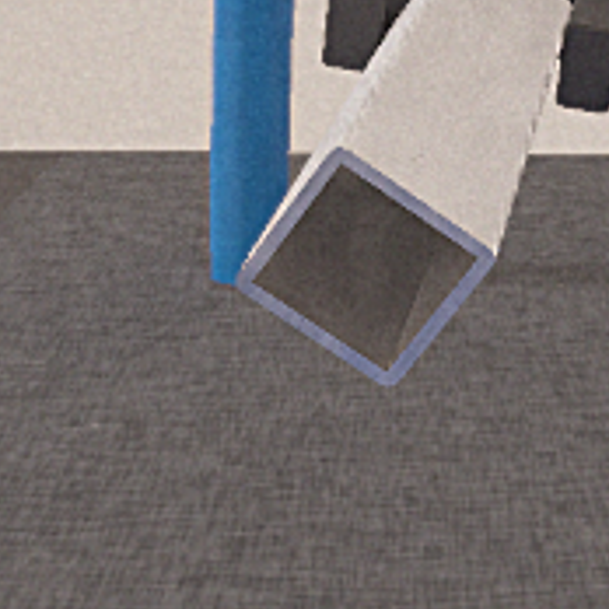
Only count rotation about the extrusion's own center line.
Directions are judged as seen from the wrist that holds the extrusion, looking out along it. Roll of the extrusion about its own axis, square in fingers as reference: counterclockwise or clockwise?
Counterclockwise
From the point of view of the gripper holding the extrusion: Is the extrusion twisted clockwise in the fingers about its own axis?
No
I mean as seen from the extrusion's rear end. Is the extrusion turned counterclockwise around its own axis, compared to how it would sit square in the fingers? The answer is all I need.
Yes
